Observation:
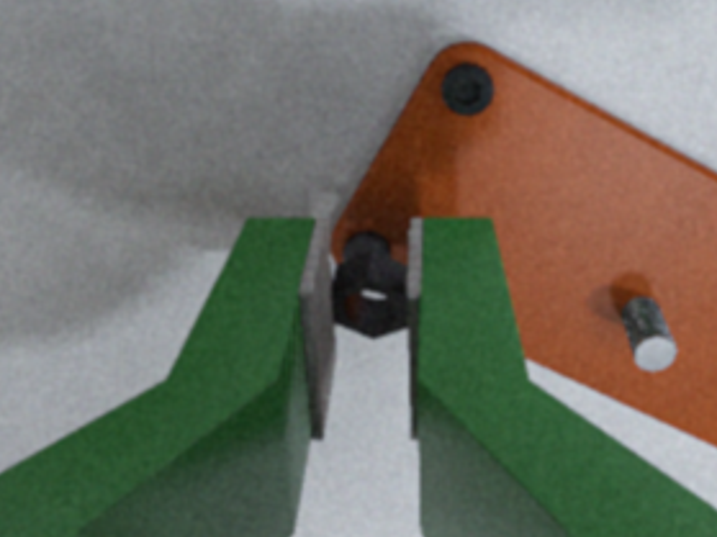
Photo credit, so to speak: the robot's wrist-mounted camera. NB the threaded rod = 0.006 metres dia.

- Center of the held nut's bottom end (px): x=376, y=280
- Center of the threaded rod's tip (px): x=655, y=354
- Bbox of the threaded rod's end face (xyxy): [634, 337, 676, 371]
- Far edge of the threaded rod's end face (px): x=656, y=371
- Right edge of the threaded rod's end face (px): x=676, y=351
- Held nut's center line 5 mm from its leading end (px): x=370, y=310
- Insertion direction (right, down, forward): [-0.01, -0.44, 0.90]
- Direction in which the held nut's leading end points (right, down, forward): [0.09, -0.65, 0.75]
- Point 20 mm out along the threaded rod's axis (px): x=692, y=458
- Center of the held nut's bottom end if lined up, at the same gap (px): x=662, y=372
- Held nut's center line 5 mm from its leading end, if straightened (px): x=373, y=302
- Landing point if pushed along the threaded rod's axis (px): x=378, y=263
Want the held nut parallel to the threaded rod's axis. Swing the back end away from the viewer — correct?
No
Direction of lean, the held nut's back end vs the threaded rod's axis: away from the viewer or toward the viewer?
Away
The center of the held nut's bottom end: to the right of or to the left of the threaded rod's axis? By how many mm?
34.6 mm left
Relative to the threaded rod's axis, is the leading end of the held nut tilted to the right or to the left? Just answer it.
Right
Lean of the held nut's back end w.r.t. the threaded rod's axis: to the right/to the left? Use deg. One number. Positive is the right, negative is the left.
-8
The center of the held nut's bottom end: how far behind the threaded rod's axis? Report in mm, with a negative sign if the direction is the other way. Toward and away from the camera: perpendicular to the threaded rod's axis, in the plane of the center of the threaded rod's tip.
-20.4
